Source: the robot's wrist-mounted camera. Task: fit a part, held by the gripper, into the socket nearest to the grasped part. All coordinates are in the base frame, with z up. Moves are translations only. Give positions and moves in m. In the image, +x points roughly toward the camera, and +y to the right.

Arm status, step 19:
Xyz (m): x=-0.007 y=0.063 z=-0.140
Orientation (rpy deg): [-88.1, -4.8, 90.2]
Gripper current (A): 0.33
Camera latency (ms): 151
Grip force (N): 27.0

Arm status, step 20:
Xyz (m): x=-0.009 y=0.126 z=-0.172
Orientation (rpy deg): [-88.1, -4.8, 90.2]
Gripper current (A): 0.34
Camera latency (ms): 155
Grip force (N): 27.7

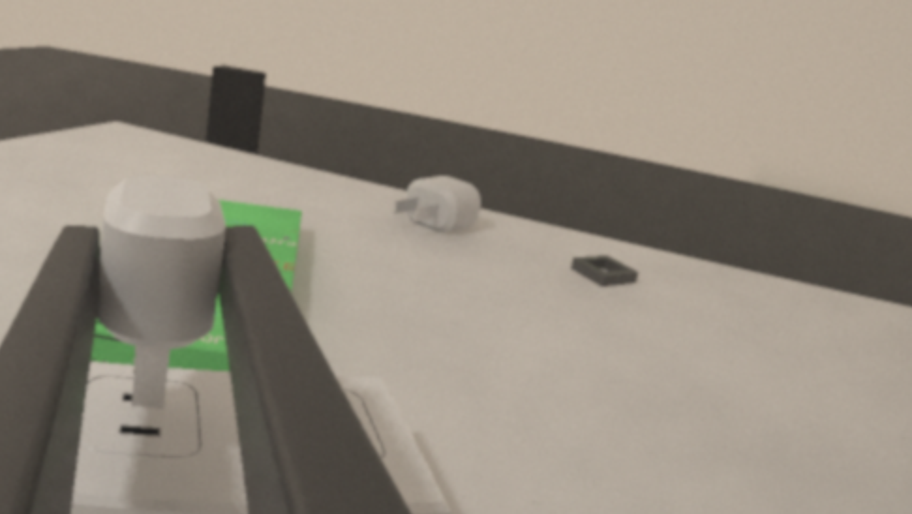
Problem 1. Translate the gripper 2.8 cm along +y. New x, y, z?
x=-0.009 y=0.154 z=-0.172
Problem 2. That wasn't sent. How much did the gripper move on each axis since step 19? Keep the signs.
x=-0.002 y=0.063 z=-0.032
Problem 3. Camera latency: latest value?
155 ms
